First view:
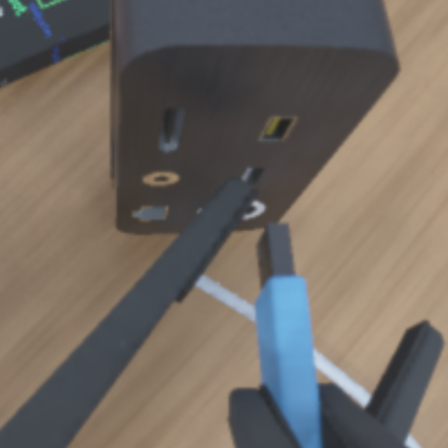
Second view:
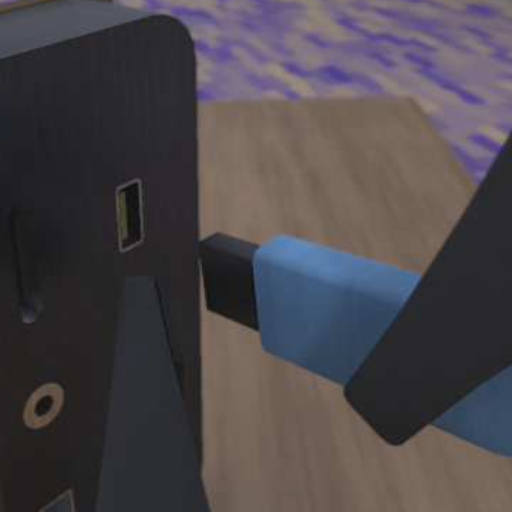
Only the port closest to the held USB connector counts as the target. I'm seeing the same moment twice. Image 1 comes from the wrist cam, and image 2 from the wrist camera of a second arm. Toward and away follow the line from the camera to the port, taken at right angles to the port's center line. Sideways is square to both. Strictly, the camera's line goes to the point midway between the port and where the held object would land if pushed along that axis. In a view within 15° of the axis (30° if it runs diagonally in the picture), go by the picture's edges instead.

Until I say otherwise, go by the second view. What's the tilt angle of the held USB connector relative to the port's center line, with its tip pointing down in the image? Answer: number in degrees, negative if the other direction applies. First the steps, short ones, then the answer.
Tip at [211, 270]
30 mm back along its center line: [383, 334]
If it were straight, that would be at [384, 359]
The difference has a component of 22.0 px up in the image
At about 7.84 px/mm, that's 22.0 / 7.84 = 2.8 mm
Its back end leans asin(2.8 / 30) = 5° that way, so its tip points down in the image
Answer: 5

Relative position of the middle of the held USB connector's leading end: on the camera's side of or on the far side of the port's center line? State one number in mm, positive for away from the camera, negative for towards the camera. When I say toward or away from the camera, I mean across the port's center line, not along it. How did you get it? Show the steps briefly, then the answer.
The second view: tip at [211, 270], port at [129, 215]
The first view: tip at [271, 234], port at [277, 129]
Let g be the gap along the axis, d the offset away from the second view's camera, and s the offset downward in the second view
s ≈ 2.2 mm
In the second view it looks 15.2 mm out along the axis: 0.75 g + 0.67 d - 0.01 s = 15.2
In the first view it looks -3.8 mm across the axis (right is positive): 0.54 d - 0.84 s = -3.8
Solving: g = 23.5 mm, d = -3.6 mm
Answer: -3.6

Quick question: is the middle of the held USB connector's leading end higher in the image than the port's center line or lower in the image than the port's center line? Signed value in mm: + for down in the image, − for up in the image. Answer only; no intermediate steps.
2.2

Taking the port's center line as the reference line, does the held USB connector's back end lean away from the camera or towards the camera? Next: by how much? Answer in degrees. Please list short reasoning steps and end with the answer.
If it were straight, the held USB connector would be seen about 55° from end-on
It's seen about 50° from end-on
Its back end leans 55 - 50 = 5° towards the camera, so its tip points away from the camera
Answer: Towards, 5 degrees
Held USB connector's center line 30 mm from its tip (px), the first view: [287, 378]
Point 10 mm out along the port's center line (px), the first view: [282, 172]
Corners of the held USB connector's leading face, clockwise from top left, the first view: [267, 222], [289, 221], [275, 244], [255, 245]
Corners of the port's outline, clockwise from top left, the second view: [117, 189], [138, 180], [141, 240], [121, 250]
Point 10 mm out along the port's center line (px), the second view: [168, 234]
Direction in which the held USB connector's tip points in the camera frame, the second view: [-0.62, -0.16, 0.77]
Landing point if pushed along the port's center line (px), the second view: [112, 220]
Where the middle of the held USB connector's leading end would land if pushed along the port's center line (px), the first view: [259, 127]

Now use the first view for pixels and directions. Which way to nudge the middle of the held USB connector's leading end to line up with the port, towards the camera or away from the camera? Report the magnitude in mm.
Away, 1.9 mm
